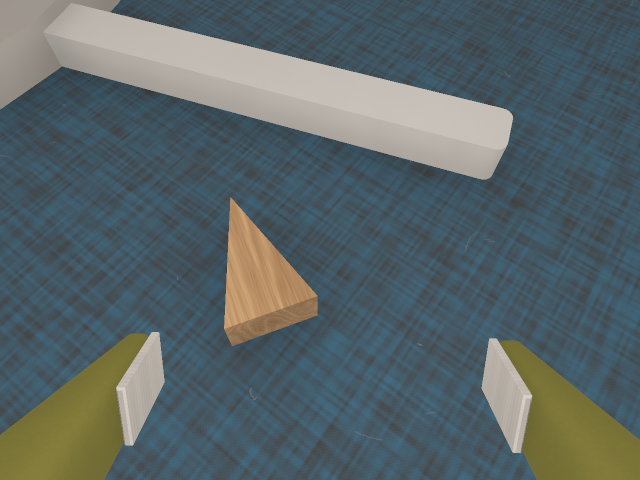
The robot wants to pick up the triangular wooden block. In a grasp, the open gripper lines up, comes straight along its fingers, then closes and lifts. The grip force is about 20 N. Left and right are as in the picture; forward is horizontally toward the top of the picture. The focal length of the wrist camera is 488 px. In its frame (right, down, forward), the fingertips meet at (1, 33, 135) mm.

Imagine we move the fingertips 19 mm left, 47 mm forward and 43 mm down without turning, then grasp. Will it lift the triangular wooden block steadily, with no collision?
Yes.
